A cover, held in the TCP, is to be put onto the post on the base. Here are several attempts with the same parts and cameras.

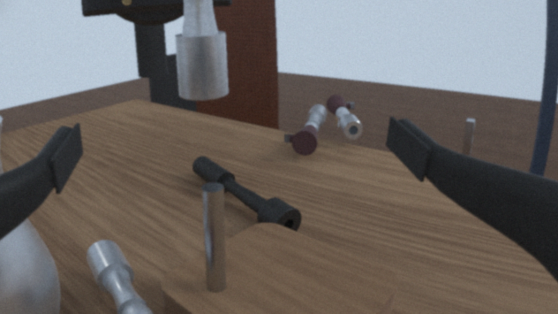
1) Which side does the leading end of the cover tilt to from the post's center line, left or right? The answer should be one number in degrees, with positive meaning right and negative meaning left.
0
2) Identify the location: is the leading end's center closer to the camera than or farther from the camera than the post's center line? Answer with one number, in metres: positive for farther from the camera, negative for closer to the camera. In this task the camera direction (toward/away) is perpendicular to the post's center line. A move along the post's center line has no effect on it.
0.0047
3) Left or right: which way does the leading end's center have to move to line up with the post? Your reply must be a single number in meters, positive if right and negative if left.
0.0011
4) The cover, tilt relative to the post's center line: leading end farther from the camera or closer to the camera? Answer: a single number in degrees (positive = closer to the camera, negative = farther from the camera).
-1
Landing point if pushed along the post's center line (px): (208, 181)

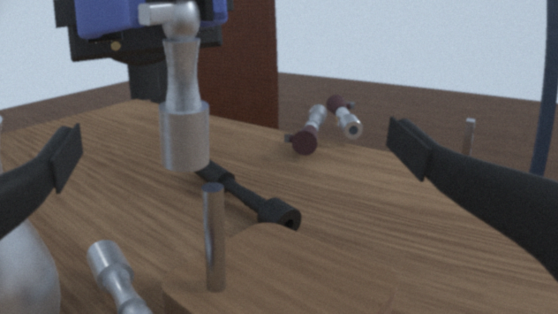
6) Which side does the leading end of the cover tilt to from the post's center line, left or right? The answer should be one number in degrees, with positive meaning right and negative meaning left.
-2
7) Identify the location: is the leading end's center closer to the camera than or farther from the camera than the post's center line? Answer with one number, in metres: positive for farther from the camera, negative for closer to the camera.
0.0018
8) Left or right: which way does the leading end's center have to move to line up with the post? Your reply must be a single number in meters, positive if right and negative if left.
0.0080
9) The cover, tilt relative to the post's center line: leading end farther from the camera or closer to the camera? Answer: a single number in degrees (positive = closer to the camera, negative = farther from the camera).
-3
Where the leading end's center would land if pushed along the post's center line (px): (186, 186)

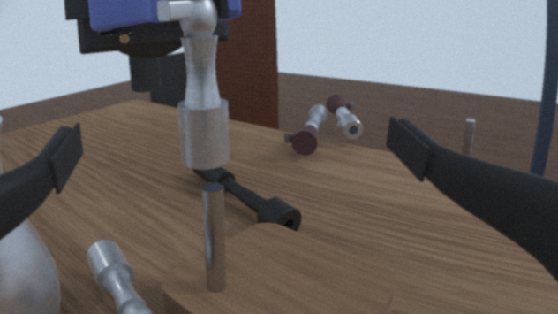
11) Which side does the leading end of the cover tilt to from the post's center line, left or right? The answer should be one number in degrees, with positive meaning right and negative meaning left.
0
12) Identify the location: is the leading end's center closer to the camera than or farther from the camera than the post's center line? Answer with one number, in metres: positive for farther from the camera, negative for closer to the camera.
0.0016
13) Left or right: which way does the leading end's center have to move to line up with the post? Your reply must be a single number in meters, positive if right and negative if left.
0.0017
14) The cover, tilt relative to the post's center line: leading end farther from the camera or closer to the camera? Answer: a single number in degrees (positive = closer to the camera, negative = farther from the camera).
0
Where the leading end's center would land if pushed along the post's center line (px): (206, 185)
